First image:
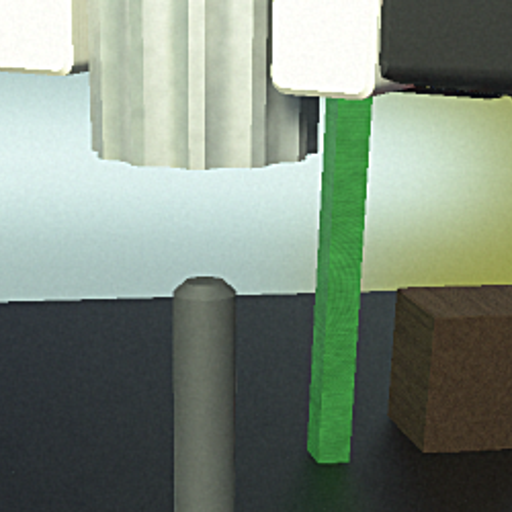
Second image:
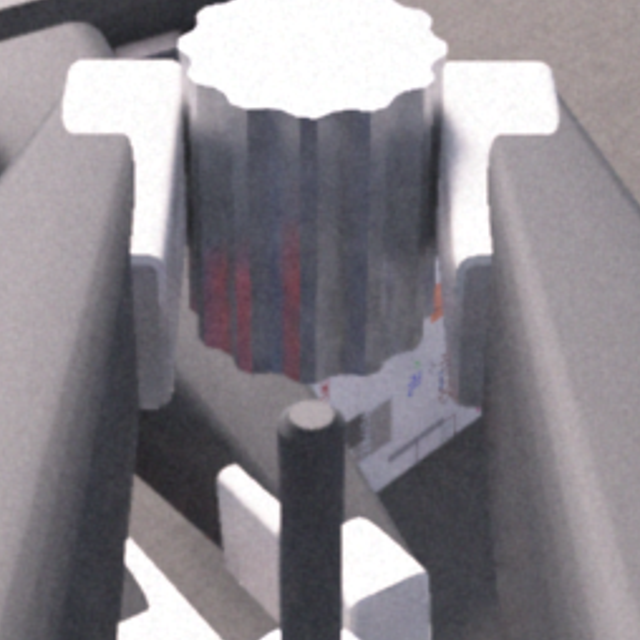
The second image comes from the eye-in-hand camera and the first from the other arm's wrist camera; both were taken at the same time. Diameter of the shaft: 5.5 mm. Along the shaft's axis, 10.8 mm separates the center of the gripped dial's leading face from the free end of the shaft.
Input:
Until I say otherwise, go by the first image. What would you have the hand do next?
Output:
It's lined up and straight, so guide it straight on.
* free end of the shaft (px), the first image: (204, 281)
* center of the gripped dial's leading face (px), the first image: (204, 150)
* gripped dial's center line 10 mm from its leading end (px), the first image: (204, 21)
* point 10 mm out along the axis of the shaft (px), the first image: (204, 160)
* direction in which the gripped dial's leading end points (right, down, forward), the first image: [0.00, 0.91, 0.42]
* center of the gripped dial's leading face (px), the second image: (312, 306)
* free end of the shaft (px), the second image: (311, 414)
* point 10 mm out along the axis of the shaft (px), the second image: (312, 314)
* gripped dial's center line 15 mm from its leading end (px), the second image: (312, 141)
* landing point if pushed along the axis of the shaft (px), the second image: (311, 414)
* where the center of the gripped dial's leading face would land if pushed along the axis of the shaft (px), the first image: (204, 281)
